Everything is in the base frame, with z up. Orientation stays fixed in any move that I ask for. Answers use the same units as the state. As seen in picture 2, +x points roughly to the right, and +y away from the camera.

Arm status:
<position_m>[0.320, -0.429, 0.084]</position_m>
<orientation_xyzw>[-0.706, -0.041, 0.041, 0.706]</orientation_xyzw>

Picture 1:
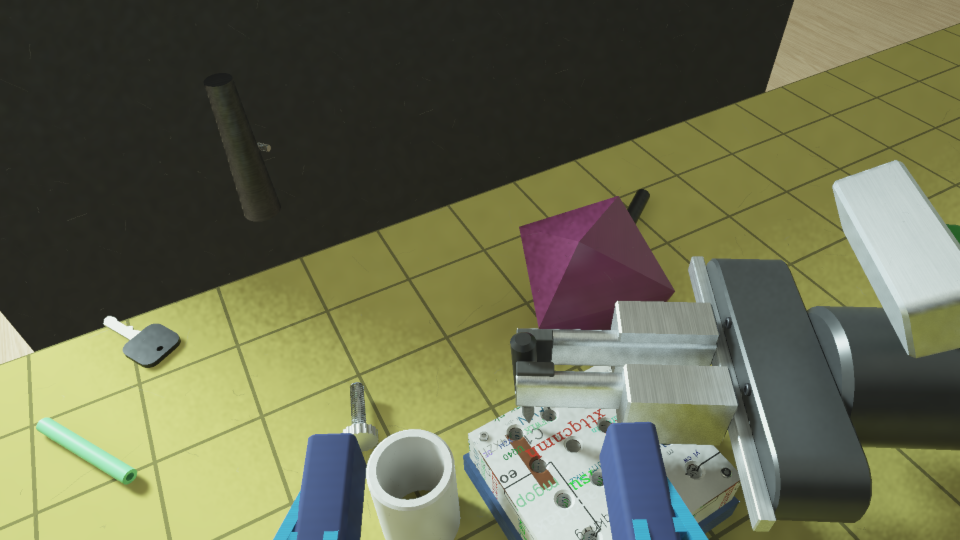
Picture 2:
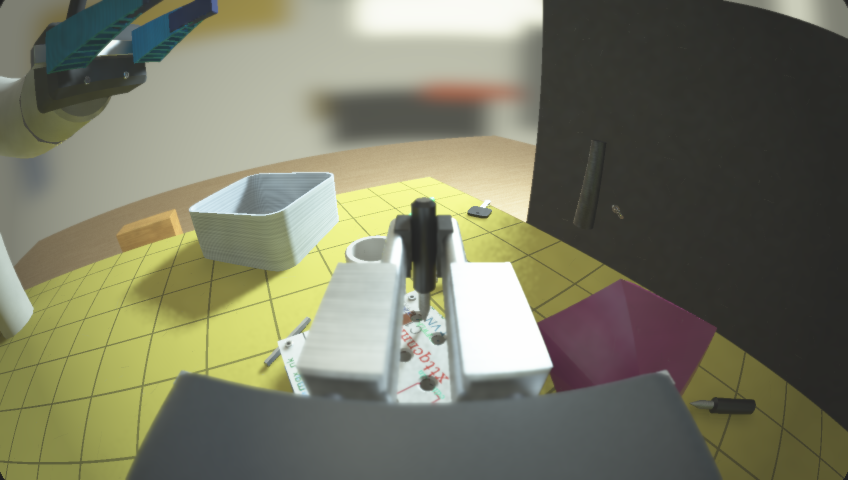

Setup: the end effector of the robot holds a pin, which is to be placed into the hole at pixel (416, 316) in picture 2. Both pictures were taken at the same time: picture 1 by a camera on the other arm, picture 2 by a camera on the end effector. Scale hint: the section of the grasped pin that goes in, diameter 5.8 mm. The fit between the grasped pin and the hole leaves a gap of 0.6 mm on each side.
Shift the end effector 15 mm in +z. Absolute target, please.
[0.320, -0.429, 0.099]

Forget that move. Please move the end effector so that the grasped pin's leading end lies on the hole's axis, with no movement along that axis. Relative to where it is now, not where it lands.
[-0.005, 0.006, 0.000]
